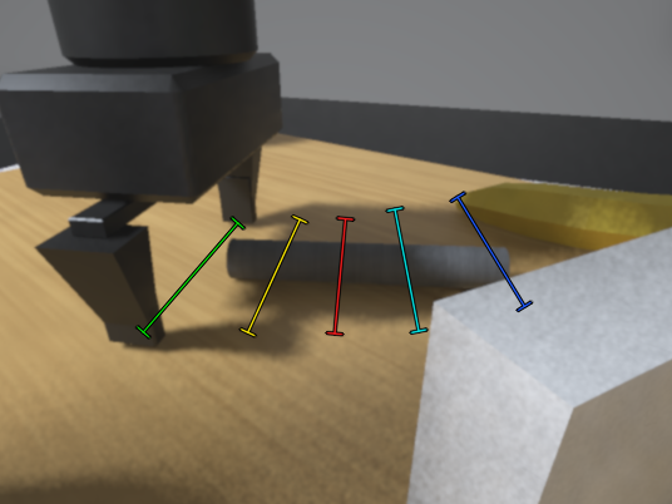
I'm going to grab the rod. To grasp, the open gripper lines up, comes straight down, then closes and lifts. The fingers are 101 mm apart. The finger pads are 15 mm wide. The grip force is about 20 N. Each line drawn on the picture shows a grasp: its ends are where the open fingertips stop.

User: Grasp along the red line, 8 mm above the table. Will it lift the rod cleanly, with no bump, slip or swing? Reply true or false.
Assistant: true
